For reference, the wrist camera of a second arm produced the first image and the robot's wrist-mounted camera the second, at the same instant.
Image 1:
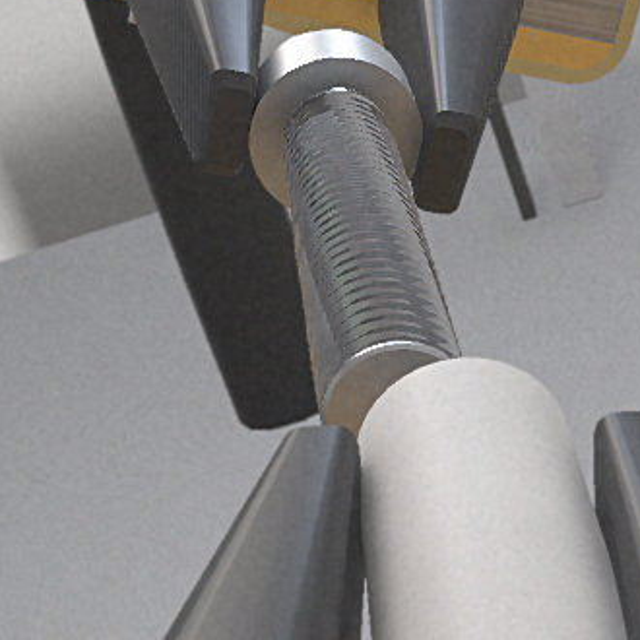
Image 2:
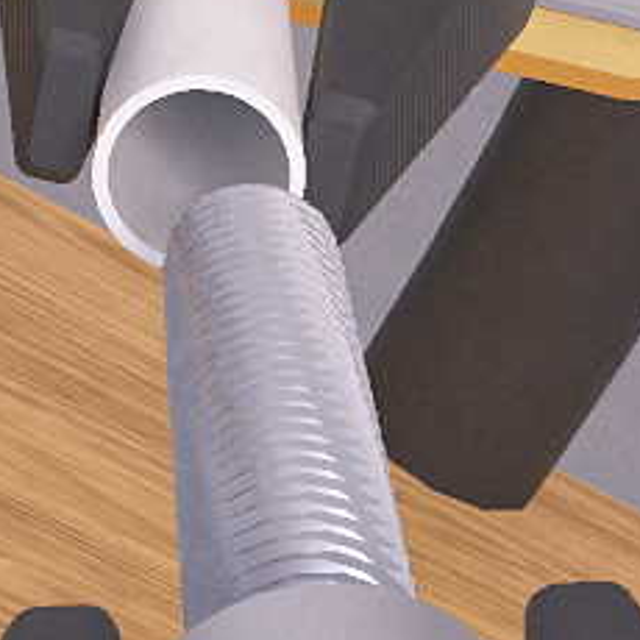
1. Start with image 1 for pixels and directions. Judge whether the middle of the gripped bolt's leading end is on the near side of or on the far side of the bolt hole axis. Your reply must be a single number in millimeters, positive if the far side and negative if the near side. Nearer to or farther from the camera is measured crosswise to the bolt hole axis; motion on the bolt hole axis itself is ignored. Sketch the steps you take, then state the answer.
Image 1: tip at [398, 414], bolt hole at [463, 453]
Image 2: tip at [250, 261], bolt hole at [198, 176]
Let g be the gap along the axis, d the offset away from image 1's camera, and s the offset to the right in image 1
s ≈ -5.5 mm
In image 1 it looks 5.1 mm out along the axis: 0.52 g - 0.85 d - 0.03 s = 5.1
In image 2 it looks 7.6 mm out along the axis: 0.35 g + 0.9 d - 0.27 s = 7.6
Solving: g = 12.6 mm, d = 1.9 mm
Answer: +1.9
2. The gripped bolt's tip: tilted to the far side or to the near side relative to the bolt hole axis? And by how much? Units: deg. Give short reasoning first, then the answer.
Tip at [398, 414]
50 mm back along its center line: [354, 217]
If it were straight, that would be at [370, 218]
The difference has a component of 3.7 px to the near side
At about 7.24 px/mm, that's 3.7 / 7.24 = 0.5 mm
Its tail end leans asin(0.5 / 50) = 1° that way, so its tip points to the far side
Answer: Far side, 1°
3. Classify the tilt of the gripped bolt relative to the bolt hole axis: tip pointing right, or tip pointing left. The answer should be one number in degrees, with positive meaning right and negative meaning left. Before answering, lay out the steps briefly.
Tip at [398, 414]
50 mm back along its center line: [354, 217]
If it were straight, that would be at [370, 218]
The difference has a component of 16.2 px left
At about 7.89 px/mm, that's 16.2 / 7.89 = 2.1 mm
Its tail end leans asin(2.1 / 50) = 2° that way, so its tip points right
Answer: +2
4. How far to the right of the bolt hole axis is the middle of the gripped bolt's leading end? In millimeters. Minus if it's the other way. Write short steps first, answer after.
Tip at [398, 414], bolt hole at [463, 453]
Gap along the axis ≈ 12.6 mm
Pushed straight in, it lands at [408, 481]
Its miss has a component of 59.2 px left
Scale that way ≈ 10.8 px/mm
Offset = 59.2 / 10.8 = 5.5 mm
Answer: -5.5
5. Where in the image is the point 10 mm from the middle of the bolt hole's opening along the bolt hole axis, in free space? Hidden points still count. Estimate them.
[452, 400]
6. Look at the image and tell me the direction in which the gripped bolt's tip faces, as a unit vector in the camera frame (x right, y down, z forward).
[0.16, 0.36, -0.92]
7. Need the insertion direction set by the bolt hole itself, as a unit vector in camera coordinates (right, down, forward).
[0.12, 0.35, -0.93]
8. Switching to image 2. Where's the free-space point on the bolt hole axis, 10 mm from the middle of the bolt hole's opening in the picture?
[198, 214]
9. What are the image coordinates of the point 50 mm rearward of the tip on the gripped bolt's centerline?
[289, 535]
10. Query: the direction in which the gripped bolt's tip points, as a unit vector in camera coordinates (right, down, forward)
[-0.08, -0.35, 0.93]
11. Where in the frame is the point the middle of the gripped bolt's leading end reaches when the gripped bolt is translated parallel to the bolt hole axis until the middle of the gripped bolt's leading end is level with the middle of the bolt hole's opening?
[248, 210]
